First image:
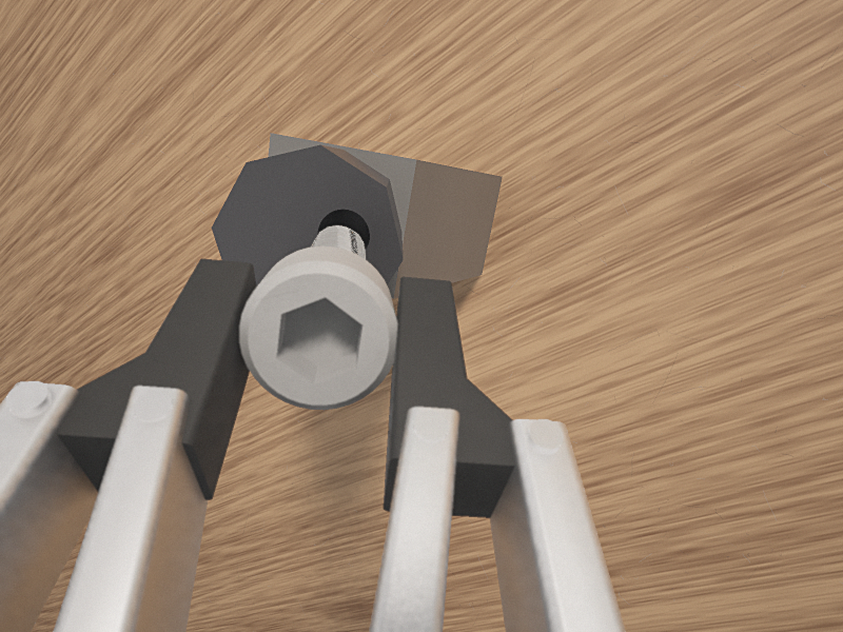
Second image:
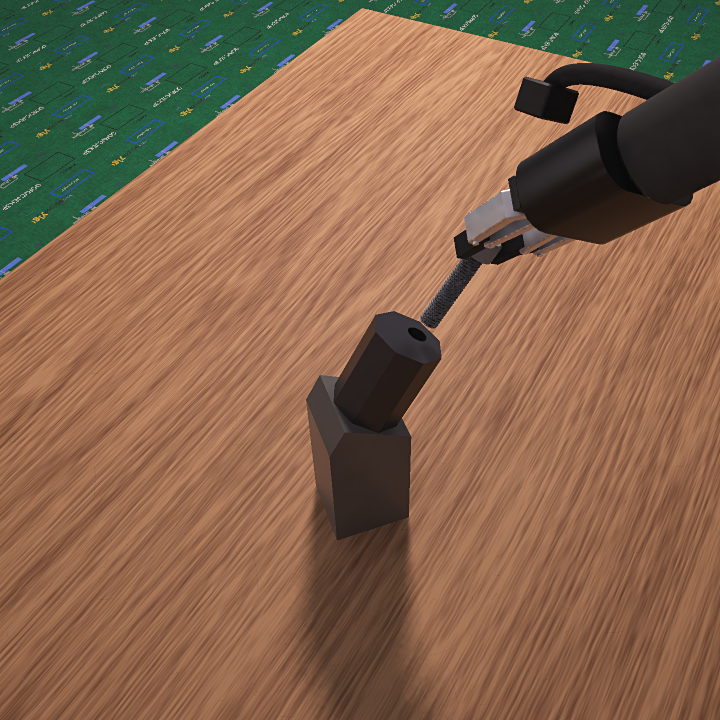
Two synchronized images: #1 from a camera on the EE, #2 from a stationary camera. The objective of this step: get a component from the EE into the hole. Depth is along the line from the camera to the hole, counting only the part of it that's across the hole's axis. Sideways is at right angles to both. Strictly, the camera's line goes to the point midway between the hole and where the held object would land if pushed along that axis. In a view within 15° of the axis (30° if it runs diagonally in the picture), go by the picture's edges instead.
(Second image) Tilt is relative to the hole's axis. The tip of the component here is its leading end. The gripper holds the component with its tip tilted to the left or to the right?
The tip is tilted to the left.
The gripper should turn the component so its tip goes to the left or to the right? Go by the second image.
So the tip goes to the right.
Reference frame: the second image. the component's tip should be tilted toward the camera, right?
no
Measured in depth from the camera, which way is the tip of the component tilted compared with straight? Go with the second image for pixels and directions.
Toward the camera
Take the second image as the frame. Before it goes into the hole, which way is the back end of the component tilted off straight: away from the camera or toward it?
The back end is tilted 3° away from the camera.
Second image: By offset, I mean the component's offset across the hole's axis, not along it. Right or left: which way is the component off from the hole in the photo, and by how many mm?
Right, 2 mm
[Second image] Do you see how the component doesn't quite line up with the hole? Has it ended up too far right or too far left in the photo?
It's ended up too far right.
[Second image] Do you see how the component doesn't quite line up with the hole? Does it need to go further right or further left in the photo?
It needs to go further left.
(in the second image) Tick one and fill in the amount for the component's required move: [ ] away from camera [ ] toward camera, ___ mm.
Away from camera, 2 mm
